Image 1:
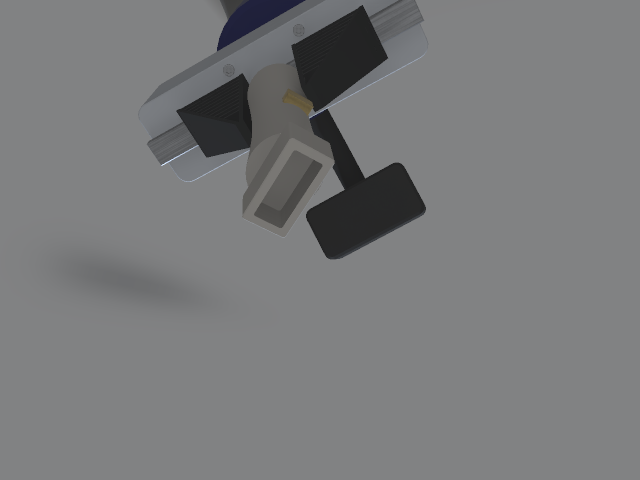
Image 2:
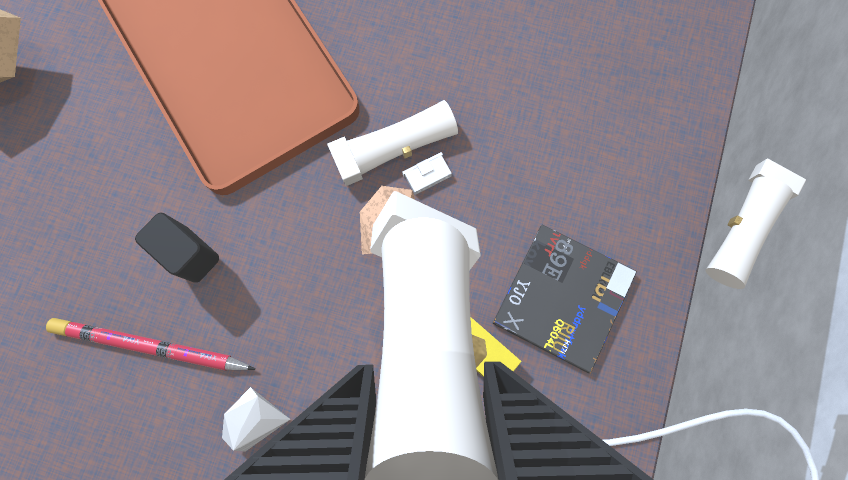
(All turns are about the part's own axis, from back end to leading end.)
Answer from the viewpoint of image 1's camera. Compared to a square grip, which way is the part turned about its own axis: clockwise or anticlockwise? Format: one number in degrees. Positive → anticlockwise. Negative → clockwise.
+30
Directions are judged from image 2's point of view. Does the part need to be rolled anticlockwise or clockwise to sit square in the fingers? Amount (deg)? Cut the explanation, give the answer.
Anticlockwise, 30°
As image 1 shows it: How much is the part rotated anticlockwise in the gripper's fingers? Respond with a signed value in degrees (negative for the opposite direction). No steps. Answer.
+30
